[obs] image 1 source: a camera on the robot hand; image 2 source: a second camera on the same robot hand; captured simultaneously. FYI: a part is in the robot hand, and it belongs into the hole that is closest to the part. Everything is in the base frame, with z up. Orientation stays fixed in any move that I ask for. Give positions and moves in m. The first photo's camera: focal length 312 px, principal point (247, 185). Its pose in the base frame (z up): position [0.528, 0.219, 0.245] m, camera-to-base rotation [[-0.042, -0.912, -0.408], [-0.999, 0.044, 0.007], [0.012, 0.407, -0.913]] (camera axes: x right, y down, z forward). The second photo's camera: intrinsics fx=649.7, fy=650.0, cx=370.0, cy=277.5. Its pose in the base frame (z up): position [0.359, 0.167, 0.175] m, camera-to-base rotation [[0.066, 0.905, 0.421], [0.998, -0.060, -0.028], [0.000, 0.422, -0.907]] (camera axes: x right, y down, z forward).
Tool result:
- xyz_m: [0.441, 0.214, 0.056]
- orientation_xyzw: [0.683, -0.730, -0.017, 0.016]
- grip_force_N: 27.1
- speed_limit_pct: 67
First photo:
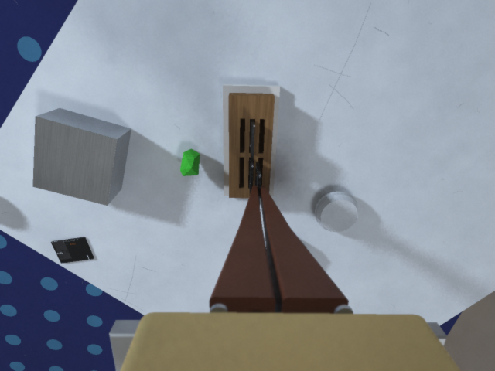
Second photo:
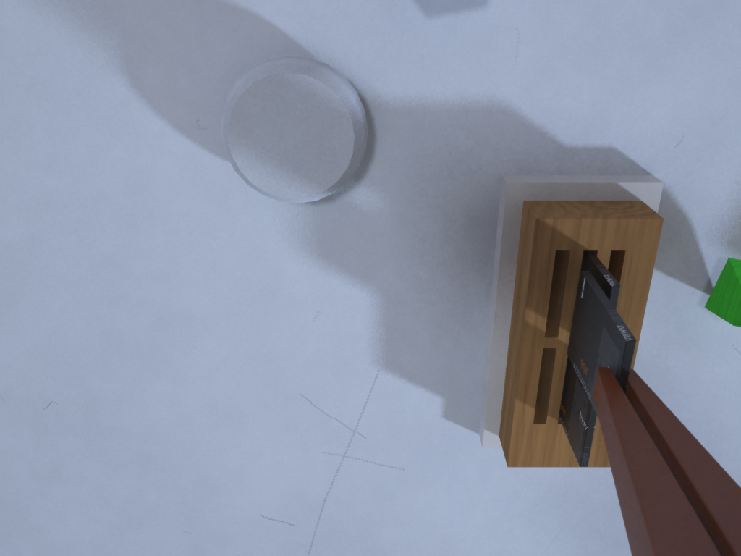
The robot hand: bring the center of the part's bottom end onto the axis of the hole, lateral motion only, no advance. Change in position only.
[-0.001, -0.003, 0.000]

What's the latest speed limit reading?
67%
